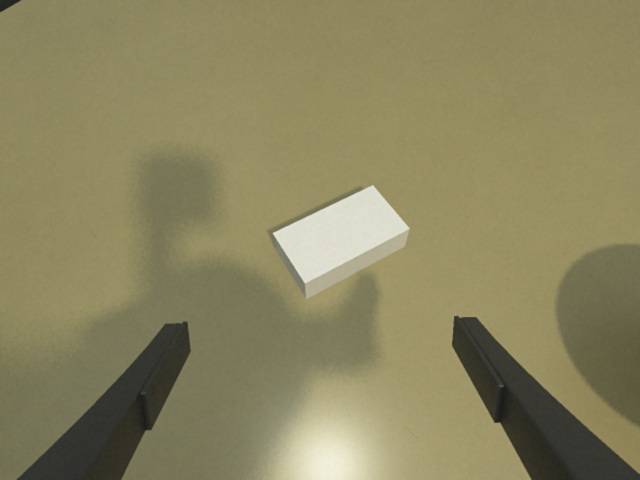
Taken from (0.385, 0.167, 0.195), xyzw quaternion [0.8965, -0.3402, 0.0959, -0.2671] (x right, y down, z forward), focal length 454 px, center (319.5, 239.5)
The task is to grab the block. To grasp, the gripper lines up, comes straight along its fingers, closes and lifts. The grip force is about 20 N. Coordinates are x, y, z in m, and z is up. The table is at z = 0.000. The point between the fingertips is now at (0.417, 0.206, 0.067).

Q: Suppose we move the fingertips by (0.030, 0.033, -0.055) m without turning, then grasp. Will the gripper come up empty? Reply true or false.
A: true

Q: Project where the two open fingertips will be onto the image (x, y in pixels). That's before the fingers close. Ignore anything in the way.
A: (237, 287) and (409, 283)

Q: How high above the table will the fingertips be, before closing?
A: 0.012 m

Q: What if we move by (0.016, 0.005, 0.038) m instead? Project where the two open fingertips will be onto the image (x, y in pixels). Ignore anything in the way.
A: (195, 224) and (515, 218)
